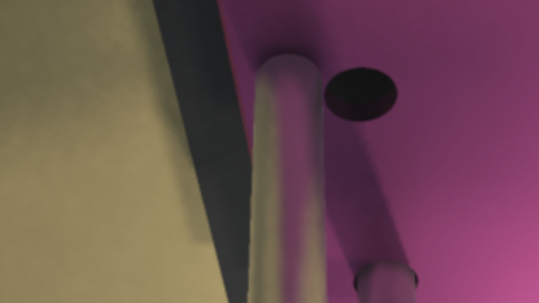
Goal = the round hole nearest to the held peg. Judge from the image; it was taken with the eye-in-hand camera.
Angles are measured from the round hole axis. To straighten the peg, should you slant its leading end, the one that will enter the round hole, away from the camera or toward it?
toward
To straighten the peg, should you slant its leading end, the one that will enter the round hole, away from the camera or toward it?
toward
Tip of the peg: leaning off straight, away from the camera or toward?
Away
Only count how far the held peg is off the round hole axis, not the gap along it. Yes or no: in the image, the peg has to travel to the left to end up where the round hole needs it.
No
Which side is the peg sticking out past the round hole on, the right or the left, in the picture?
left
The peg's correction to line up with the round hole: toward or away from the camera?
Away
